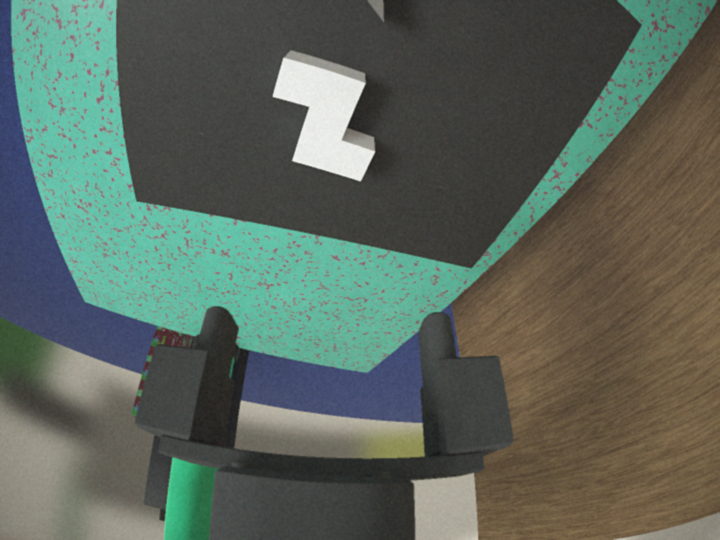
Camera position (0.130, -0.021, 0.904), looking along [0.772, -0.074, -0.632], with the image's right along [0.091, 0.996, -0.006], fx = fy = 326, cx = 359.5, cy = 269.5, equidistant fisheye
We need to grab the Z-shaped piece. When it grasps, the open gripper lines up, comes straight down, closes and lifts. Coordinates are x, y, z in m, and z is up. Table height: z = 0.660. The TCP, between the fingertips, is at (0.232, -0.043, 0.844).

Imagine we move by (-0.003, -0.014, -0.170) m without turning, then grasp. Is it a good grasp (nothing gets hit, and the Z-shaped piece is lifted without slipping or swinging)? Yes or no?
Yes
